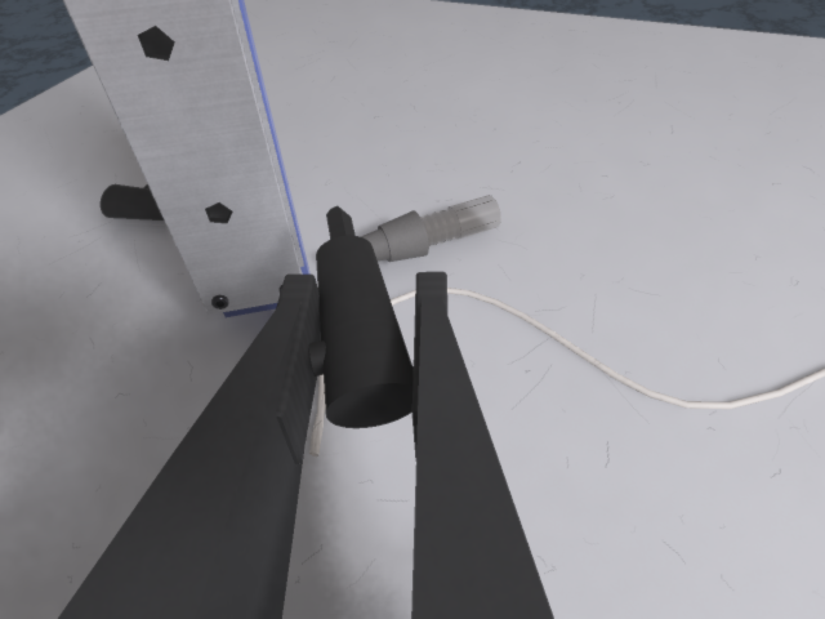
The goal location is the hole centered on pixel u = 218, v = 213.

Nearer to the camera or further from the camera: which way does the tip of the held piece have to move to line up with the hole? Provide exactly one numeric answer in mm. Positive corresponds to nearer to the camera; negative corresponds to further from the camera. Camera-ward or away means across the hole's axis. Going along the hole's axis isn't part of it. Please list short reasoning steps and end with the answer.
Leading end at (336, 210), hole at (218, 213)
Gap along the axis ≈ 18.8 mm
Pushed straight in, it lands at (328, 170)
Its miss has a component of 42.6 px nearer to the camera
Scale that way ≈ 3.15 px/mm
Offset = 42.6 / 3.15 = 13.5 mm
Answer: -13.5

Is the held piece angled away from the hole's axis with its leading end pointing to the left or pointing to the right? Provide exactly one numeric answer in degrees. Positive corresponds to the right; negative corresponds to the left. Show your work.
Leading end at (336, 210)
50 mm back along its center line: (367, 371)
If it were straight, that would be at (366, 366)
The difference has a component of 1.6 px to the right
At about 5.31 px/mm, that's 1.6 / 5.31 = 0.3 mm
Its back end leans asin(0.3 / 50) = 0° that way
Answer: 0

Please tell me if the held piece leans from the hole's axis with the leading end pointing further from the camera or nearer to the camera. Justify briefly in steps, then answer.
If it were straight, the held piece would be seen about 35° from end-on
It's seen about 37° from end-on
Its back end leans 37 - 35 = 2° further from the camera, so its leading end points nearer to the camera
Answer: nearer
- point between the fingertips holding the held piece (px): (369, 300)
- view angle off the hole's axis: 35°
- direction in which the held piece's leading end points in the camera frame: [-0.21, -0.73, 0.65]
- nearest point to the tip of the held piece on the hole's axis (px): (216, 257)
